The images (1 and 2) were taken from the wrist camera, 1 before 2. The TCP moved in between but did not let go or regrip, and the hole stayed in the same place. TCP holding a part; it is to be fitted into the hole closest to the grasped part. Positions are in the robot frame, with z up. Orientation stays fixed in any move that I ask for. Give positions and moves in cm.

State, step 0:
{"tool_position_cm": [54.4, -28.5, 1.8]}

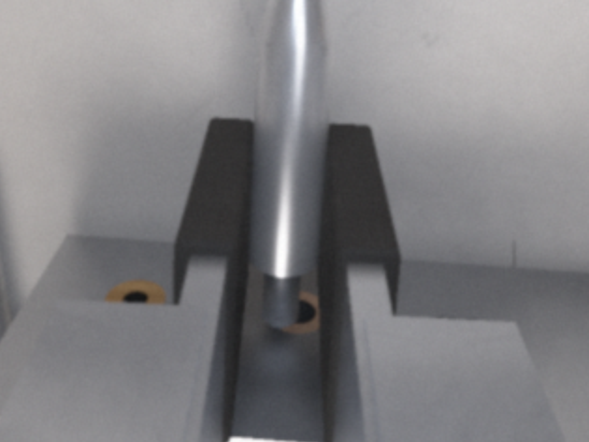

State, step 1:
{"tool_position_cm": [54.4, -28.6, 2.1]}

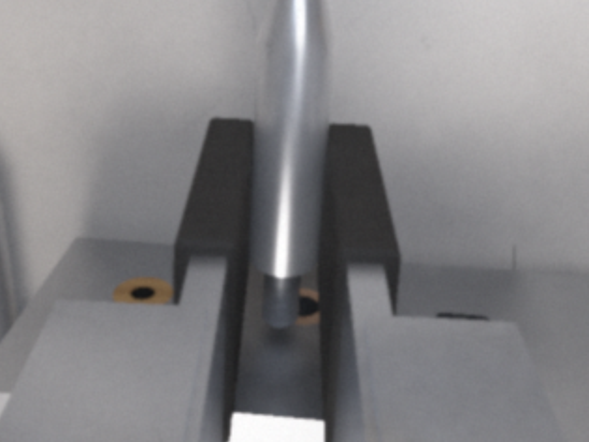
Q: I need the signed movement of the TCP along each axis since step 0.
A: [0.0, -0.1, 0.3]
